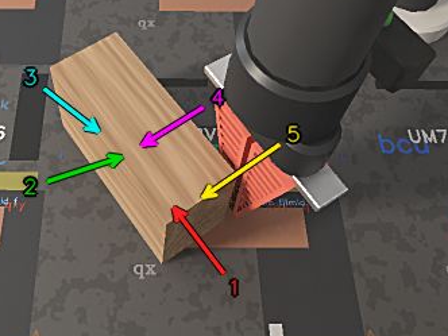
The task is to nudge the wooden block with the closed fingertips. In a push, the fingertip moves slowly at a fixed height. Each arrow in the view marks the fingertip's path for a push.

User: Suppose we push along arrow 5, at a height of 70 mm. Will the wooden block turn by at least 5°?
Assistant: Yes
